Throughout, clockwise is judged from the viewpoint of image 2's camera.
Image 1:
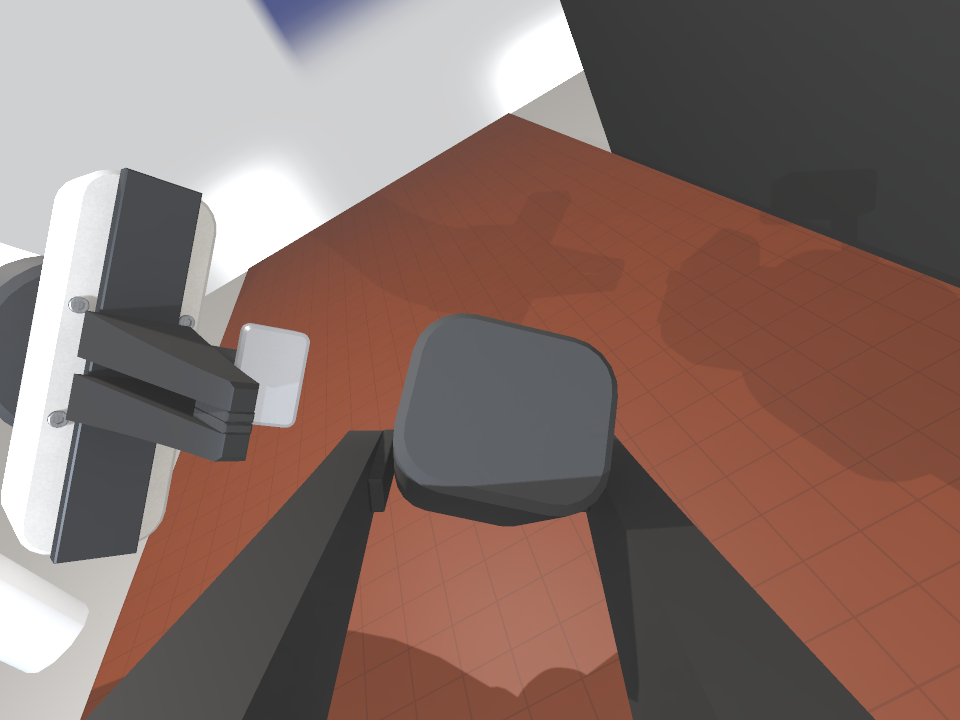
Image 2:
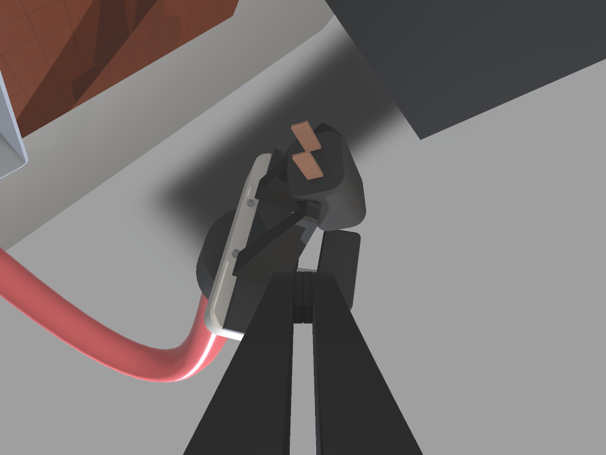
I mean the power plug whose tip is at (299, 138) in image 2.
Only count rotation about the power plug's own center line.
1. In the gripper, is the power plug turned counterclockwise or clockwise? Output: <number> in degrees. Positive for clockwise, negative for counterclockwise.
-11
